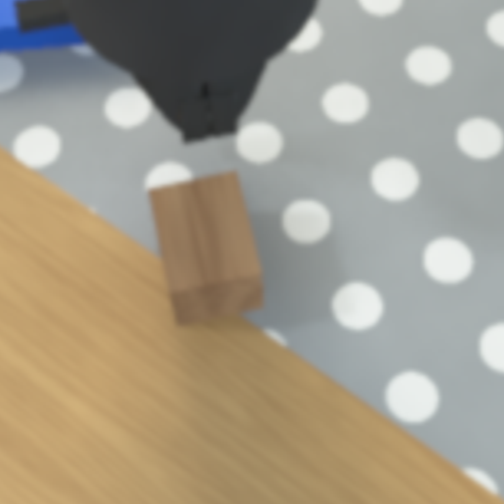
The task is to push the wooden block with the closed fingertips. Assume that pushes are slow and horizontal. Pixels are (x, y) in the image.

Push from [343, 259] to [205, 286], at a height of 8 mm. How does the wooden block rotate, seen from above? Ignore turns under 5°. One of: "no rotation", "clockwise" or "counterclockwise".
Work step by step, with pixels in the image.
In the image, it goes mostly left.
The center of mass is at [206, 249]. Projected to the push's height, it's at [207, 258].
The push's line passes below the center of mass.
Pushing left, below the center of mass, turns it clockwise.
Answer: clockwise
